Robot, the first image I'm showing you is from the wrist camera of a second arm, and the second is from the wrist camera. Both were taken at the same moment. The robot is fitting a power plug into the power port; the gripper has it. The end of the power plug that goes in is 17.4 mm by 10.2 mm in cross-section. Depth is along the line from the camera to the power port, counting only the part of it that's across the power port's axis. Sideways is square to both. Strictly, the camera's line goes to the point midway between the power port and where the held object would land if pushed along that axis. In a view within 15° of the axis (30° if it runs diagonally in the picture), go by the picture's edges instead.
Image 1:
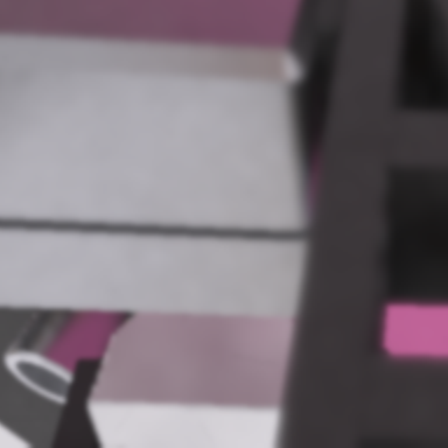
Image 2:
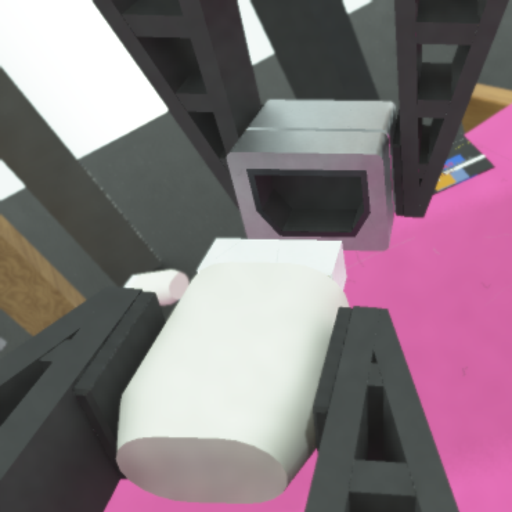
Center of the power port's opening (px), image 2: (312, 204)
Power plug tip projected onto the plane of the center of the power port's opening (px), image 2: (314, 199)
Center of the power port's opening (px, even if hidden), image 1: (174, 198)
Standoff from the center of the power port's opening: 21 mm
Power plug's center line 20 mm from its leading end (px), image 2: (246, 367)
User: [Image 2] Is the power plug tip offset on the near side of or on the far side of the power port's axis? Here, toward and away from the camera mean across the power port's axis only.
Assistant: Near side
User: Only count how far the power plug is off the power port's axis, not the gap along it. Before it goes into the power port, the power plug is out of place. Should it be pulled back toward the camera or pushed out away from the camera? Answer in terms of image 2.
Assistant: Pushed out
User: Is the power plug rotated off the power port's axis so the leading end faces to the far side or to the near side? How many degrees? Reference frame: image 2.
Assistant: 0.0°
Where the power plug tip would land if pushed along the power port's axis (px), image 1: (177, 208)
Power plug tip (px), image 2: (286, 269)
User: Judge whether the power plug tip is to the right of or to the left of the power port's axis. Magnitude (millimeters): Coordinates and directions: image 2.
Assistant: 0 mm
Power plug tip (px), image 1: (206, 349)
